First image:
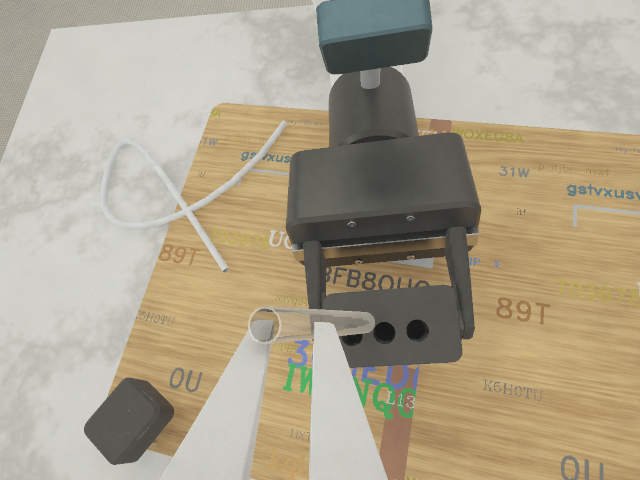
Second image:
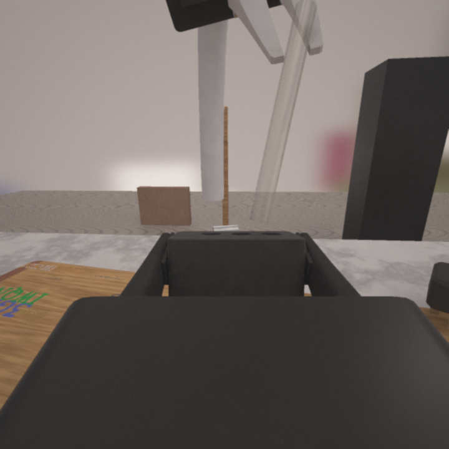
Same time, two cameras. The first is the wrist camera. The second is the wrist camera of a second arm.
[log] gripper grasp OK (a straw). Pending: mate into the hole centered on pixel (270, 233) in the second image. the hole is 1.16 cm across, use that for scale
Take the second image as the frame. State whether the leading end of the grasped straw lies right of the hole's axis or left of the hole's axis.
left
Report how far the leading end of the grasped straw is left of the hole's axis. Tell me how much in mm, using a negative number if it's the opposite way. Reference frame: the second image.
7
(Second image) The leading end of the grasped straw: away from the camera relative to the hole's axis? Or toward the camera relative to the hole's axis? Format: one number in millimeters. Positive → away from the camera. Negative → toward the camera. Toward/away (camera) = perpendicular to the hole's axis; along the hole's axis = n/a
-7
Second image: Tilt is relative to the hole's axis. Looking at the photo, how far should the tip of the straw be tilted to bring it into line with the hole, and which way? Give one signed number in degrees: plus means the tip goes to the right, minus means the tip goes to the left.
12°
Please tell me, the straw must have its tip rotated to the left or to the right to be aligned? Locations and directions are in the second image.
To the right.
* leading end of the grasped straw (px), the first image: x=364, y=322
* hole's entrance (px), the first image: x=351, y=335
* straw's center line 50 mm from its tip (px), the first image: x=333, y=323
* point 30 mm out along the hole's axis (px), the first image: x=346, y=338
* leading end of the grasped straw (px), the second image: x=258, y=221
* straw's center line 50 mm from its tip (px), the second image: x=279, y=129
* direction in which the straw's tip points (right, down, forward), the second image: [-0.20, 0.97, 0.10]
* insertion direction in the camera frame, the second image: [0.00, 1.00, 0.08]
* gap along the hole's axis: 8 mm
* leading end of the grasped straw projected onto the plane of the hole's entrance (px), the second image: x=258, y=235
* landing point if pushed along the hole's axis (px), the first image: x=365, y=322
